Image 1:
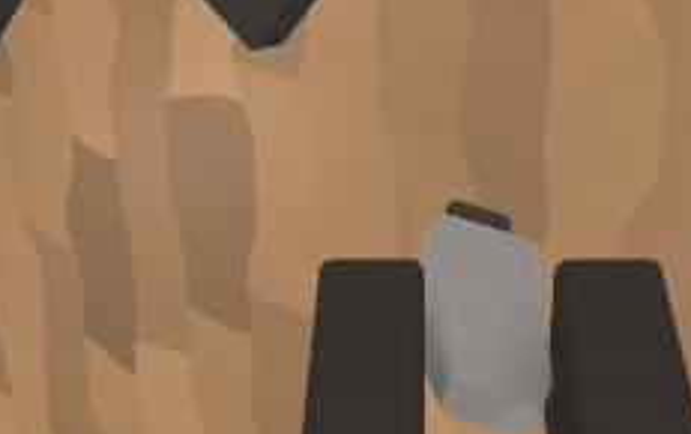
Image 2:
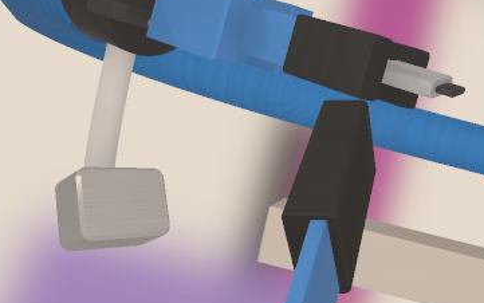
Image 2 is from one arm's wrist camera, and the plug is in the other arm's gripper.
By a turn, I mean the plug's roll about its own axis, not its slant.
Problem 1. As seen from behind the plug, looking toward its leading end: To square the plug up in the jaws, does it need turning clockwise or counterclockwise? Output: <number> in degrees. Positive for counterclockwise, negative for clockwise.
20

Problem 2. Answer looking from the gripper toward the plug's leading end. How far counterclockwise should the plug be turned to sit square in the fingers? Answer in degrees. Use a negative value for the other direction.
20
